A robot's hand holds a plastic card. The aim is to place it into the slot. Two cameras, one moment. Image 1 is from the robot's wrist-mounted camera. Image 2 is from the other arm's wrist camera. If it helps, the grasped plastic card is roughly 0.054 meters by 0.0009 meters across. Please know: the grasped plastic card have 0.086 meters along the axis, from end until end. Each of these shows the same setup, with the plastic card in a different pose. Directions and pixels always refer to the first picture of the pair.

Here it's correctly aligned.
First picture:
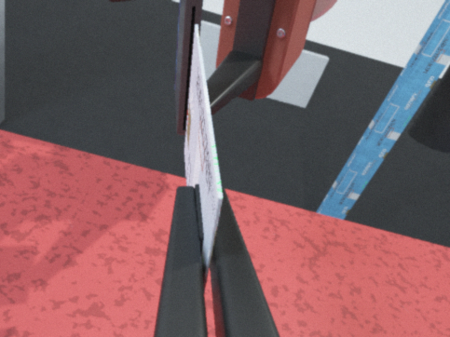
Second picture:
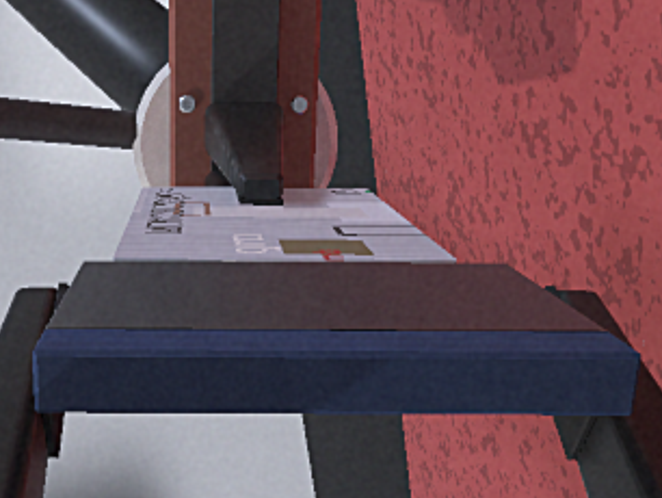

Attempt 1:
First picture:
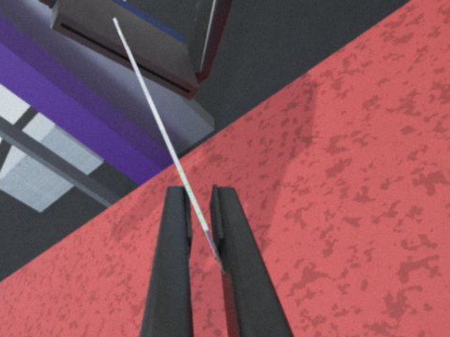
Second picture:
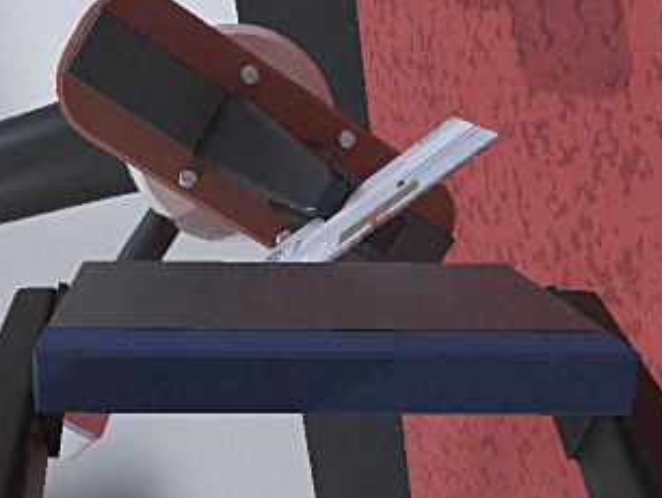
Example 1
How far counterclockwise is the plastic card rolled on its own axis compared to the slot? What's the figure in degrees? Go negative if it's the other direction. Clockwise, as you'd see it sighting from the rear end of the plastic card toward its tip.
-39
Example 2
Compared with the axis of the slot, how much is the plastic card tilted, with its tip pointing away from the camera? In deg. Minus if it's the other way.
-5
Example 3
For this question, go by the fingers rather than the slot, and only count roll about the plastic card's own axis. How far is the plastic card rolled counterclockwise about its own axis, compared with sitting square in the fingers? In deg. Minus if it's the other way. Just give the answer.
19
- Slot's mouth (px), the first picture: [131, 61]
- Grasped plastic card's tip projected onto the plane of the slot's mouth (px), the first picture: [140, 76]

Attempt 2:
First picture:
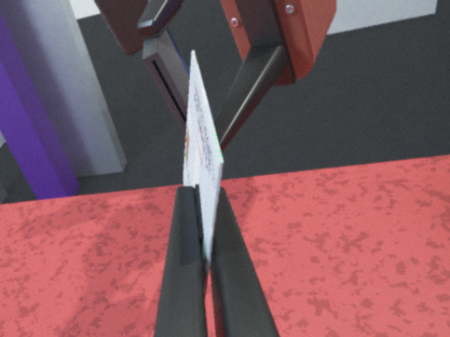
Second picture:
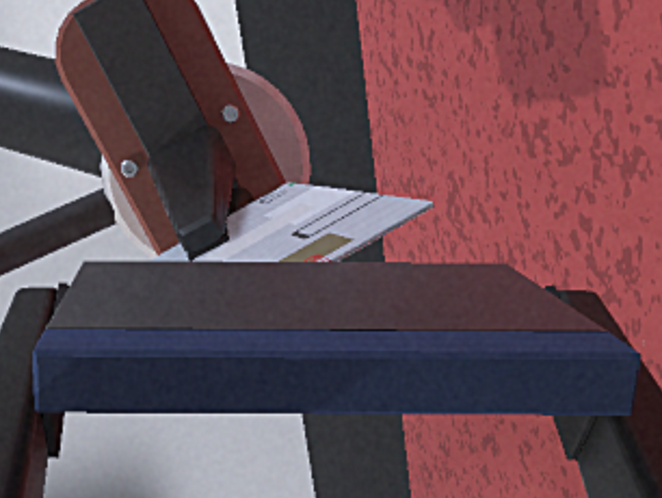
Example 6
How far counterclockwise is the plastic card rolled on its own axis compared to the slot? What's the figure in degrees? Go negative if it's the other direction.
-28
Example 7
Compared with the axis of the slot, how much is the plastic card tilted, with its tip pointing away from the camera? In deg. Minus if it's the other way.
11
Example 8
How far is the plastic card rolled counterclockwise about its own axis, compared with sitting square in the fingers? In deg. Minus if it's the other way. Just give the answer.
0
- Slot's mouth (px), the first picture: [182, 115]
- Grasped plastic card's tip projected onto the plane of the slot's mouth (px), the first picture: [187, 110]

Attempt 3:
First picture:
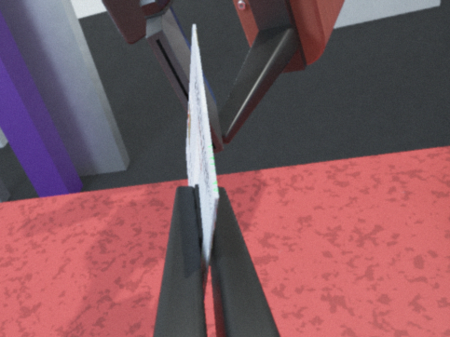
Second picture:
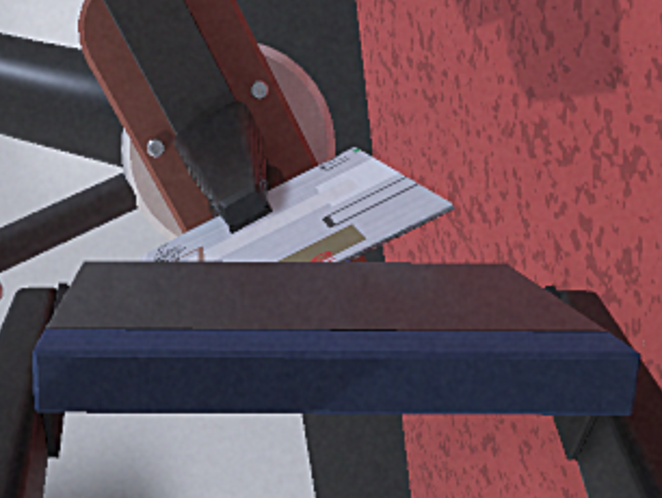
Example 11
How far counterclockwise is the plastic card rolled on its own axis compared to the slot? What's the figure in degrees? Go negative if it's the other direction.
-27
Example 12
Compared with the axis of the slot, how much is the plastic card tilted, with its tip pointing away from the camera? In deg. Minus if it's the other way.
0
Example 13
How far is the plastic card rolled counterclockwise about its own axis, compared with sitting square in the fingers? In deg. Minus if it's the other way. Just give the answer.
2
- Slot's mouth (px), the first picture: [189, 100]
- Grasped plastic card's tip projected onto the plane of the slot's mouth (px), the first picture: [190, 94]

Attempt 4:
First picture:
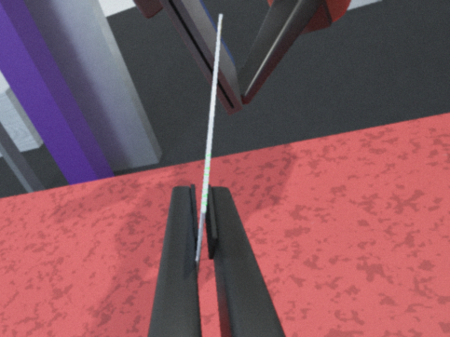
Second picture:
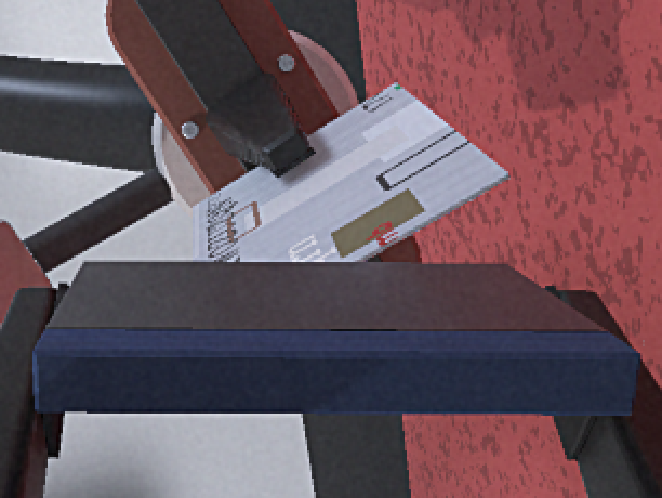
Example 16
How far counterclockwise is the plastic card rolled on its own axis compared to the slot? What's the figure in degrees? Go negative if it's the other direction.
-32
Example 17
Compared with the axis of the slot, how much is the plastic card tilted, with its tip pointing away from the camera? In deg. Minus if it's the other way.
-2
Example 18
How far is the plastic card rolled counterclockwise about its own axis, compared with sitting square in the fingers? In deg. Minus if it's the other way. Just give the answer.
2
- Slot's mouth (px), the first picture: [202, 56]
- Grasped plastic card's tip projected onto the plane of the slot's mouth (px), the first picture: [212, 73]

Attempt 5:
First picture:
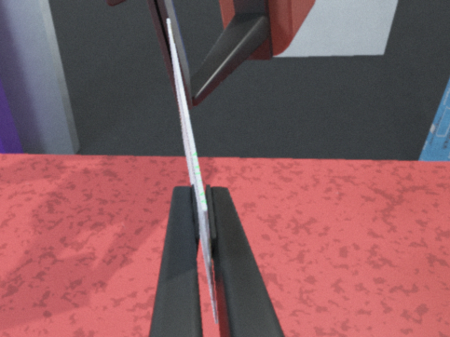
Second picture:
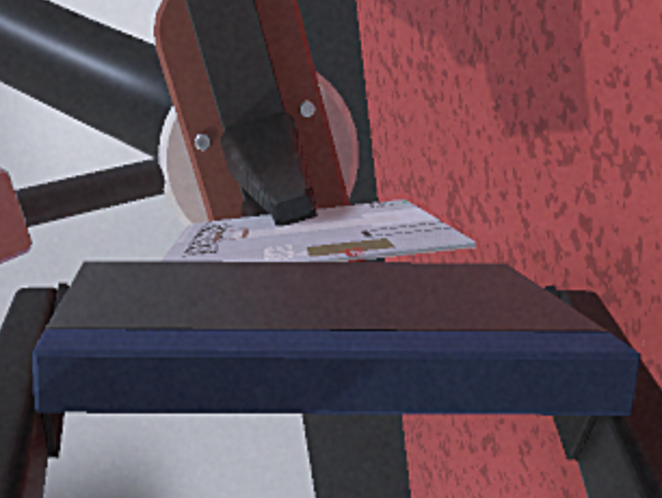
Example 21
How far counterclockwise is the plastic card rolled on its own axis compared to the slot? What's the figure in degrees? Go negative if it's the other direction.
-7
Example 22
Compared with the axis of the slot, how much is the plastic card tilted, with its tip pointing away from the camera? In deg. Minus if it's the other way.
-3
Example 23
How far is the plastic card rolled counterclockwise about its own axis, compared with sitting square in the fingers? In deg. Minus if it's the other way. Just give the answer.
10
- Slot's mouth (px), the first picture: [169, 50]
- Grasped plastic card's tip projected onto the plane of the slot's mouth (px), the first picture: [176, 59]
